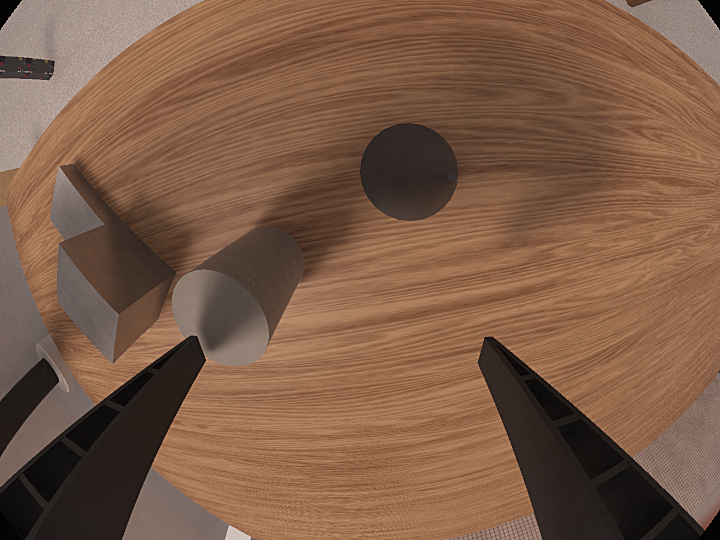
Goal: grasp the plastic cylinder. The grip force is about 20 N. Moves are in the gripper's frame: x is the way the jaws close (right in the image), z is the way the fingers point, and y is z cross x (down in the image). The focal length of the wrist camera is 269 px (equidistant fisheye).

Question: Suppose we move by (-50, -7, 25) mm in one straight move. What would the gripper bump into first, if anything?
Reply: The plastic cylinder
